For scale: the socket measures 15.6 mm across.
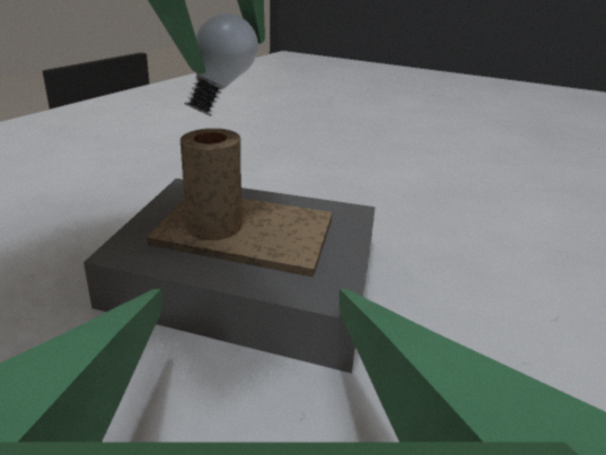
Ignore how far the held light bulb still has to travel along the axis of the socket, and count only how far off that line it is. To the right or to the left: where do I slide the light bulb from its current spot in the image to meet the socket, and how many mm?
To the right, 5.1 mm
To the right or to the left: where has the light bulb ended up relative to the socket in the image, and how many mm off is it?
To the left, 5.1 mm
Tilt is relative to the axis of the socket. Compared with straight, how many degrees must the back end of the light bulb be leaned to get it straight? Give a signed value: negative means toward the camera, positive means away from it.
-17°
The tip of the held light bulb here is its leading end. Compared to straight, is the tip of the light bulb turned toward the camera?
Yes
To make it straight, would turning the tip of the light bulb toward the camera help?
No
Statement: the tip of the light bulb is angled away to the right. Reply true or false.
false
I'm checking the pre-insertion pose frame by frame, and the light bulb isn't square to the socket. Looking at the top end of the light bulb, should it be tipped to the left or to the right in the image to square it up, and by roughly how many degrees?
To the left, about 27°
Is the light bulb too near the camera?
Yes
